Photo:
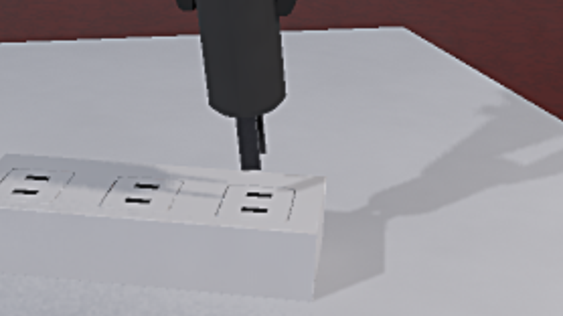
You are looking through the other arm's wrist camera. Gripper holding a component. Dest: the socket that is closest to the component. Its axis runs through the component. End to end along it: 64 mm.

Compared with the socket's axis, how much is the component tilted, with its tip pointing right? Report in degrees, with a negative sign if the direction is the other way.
8
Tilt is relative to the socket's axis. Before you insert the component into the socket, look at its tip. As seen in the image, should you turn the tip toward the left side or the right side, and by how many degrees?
The left side, 8 degrees
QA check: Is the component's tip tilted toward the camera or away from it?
The tip is tilted 4° away from the camera.
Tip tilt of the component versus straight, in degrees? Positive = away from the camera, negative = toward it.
+4°
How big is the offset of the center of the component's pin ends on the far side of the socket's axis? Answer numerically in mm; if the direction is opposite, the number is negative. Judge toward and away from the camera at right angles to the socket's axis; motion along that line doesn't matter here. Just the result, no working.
6
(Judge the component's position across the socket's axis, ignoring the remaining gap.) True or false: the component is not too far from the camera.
False
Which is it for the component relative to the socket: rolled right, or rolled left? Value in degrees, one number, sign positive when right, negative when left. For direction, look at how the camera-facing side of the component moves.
-1
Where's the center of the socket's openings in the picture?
(256, 202)
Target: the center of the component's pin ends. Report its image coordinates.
(254, 161)
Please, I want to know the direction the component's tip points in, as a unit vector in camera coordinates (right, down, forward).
[0.13, 0.86, 0.49]
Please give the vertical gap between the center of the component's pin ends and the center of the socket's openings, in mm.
12 mm
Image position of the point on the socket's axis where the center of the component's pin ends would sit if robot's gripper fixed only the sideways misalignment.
(258, 168)
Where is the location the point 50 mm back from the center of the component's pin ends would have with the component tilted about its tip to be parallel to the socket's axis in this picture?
(259, 5)
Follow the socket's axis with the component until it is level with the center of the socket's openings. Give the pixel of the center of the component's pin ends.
(253, 194)
